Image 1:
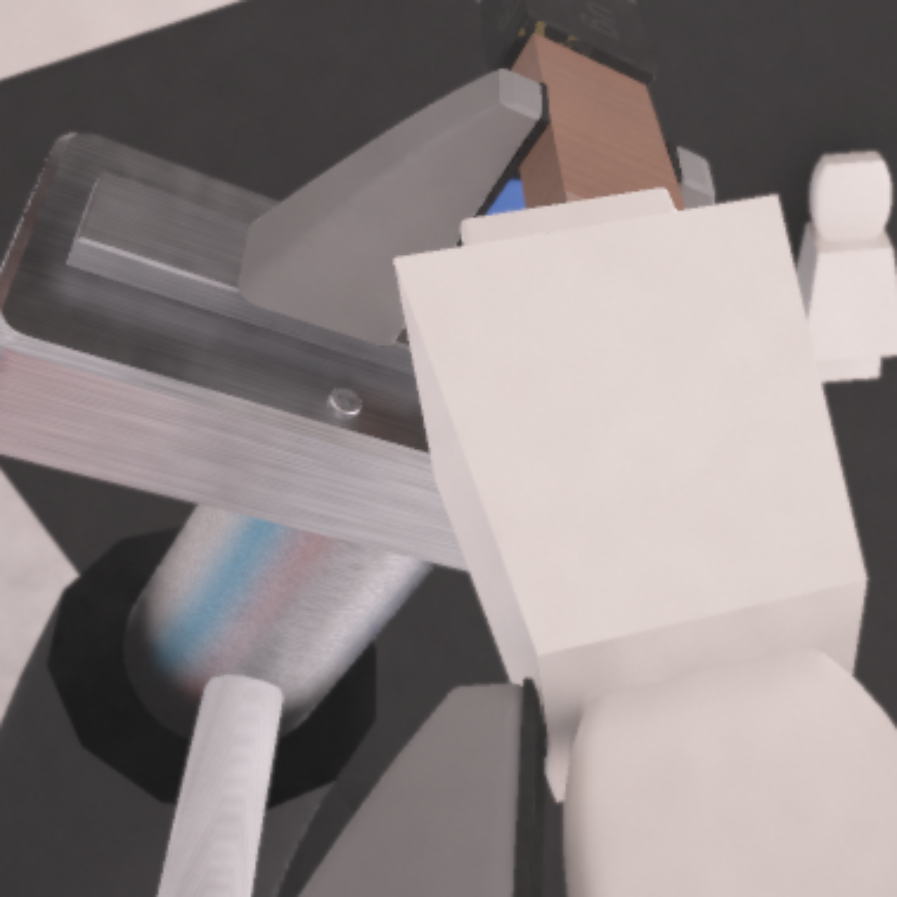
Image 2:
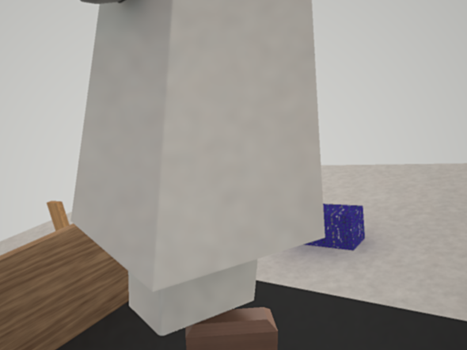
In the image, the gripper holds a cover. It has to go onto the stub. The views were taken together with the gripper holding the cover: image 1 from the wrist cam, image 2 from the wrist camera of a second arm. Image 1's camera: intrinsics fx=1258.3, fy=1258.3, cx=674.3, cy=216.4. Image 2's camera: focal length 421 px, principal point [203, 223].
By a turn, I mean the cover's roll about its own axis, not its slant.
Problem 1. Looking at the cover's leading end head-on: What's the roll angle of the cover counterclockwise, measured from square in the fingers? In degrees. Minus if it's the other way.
0
